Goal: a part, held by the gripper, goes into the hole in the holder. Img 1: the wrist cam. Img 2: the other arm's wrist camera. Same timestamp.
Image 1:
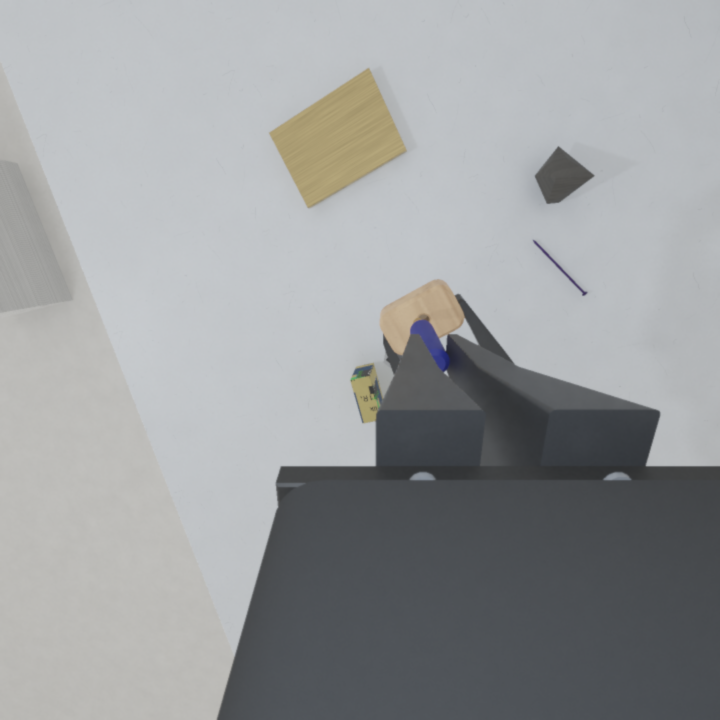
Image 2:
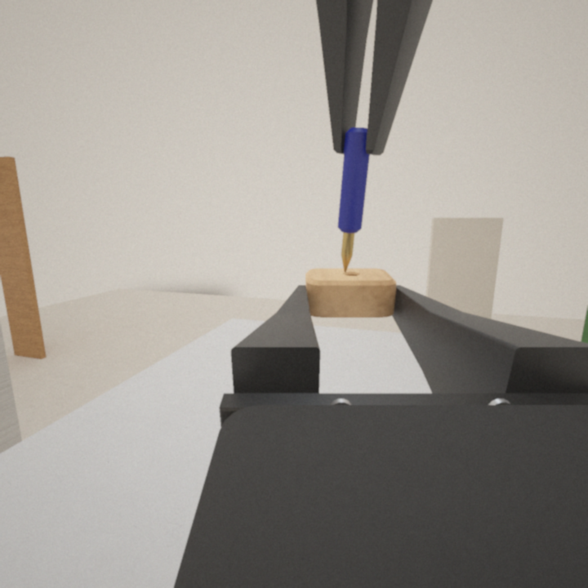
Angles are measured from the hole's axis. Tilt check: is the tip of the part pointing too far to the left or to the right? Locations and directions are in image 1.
left
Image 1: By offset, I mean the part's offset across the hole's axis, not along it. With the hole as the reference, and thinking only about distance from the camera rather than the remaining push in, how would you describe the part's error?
Closer to the camera than the target
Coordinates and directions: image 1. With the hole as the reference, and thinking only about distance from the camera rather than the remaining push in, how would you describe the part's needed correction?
Further from the camera
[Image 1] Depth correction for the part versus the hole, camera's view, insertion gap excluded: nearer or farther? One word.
farther
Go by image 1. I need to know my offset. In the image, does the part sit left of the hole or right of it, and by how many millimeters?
Left of it, 3.4 mm
